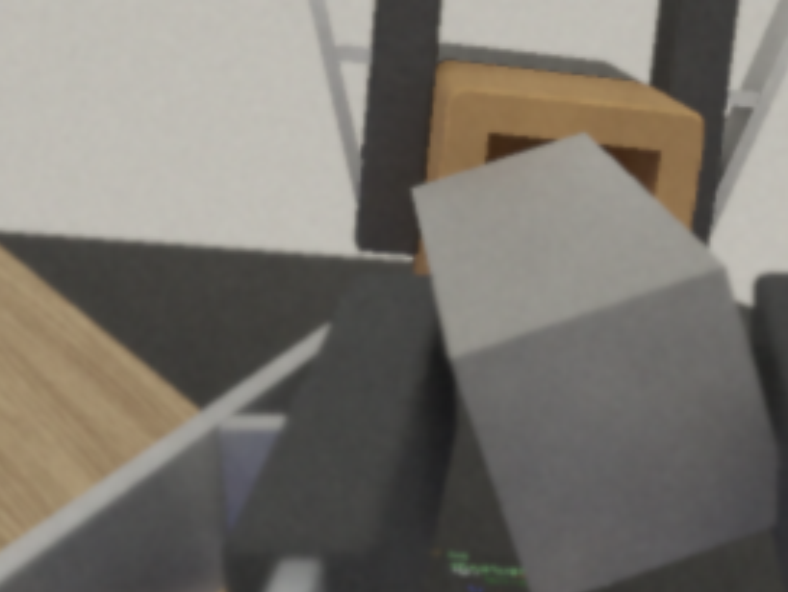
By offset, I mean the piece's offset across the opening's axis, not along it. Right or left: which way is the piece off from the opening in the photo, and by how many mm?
Left, 4.8 mm
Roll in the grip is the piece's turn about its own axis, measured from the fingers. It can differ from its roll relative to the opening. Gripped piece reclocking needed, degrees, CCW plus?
-16.3°
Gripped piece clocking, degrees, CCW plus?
+16.3°
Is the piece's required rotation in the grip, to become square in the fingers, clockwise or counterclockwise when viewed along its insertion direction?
Clockwise
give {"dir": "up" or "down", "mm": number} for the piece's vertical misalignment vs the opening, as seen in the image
{"dir": "up", "mm": 0.8}
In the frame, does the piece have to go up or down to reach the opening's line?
It has to go down in the frame.
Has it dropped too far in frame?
No
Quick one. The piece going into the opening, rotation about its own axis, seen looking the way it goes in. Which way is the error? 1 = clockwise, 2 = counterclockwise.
2
